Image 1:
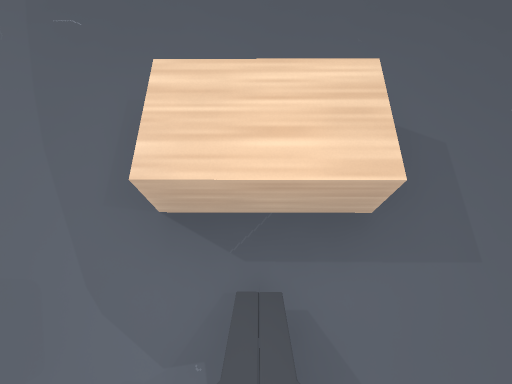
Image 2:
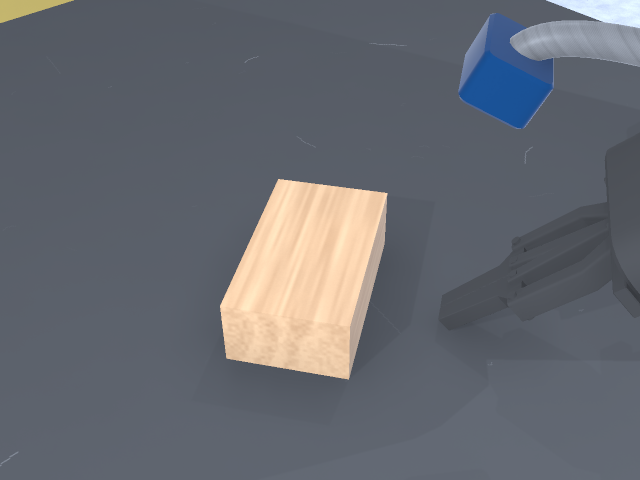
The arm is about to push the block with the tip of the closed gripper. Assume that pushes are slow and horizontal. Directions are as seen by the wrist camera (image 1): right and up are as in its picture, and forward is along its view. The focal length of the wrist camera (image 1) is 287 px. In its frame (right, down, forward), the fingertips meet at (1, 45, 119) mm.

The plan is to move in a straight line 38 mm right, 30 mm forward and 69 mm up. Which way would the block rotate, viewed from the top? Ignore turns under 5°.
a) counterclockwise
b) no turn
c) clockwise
a
